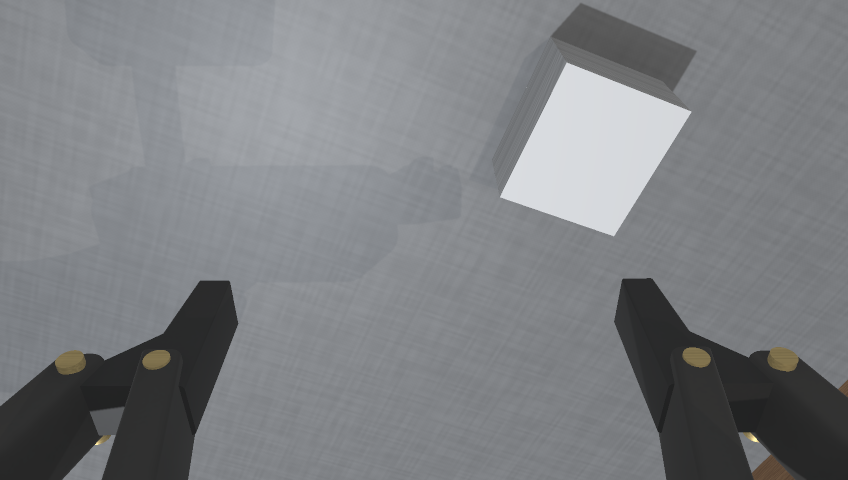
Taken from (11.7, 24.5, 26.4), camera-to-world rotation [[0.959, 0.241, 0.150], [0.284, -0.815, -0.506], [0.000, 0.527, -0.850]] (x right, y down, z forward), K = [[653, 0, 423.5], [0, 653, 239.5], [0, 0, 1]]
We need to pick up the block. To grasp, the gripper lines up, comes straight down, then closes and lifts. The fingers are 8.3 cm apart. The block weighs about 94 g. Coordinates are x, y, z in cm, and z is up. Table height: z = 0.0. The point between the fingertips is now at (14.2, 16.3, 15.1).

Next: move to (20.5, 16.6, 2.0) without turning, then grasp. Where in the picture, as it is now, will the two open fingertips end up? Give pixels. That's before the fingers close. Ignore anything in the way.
(474, 132) and (682, 131)

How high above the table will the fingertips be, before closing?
2.0 cm

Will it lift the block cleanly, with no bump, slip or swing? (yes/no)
yes

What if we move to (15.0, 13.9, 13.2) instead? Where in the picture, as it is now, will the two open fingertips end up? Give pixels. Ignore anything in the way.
(271, 336) and (587, 335)

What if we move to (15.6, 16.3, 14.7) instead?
(304, 306) and (673, 304)

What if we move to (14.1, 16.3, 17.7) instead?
(194, 387) and (648, 385)

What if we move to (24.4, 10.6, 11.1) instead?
(546, 430) and (793, 429)

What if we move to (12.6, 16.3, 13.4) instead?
(186, 243) and (539, 241)

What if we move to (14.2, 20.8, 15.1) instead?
(267, 114) and (724, 112)
